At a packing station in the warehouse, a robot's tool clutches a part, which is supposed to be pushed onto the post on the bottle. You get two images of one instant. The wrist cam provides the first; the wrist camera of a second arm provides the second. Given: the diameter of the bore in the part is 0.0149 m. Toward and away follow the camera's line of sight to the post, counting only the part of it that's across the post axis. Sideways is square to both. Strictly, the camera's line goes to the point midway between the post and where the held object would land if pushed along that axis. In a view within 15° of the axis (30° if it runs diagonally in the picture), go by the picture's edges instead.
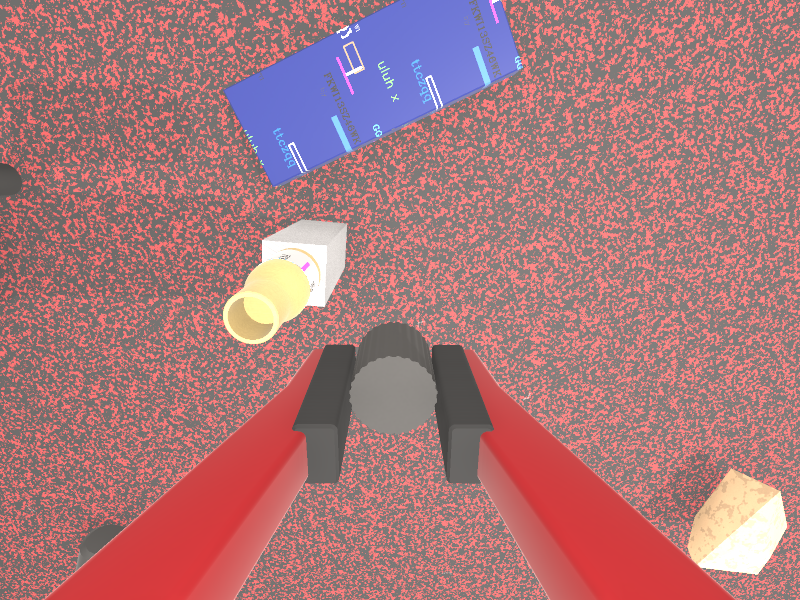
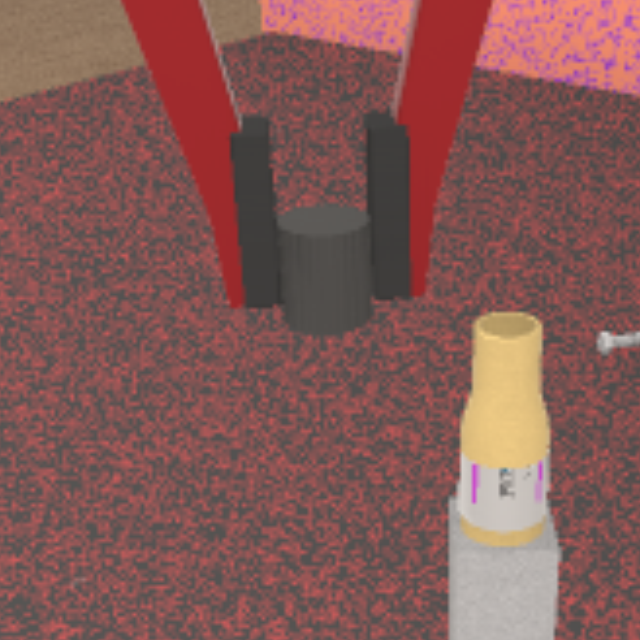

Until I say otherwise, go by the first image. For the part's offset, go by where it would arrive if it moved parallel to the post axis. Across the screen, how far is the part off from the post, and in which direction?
37.4 mm to the right
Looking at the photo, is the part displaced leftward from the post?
No
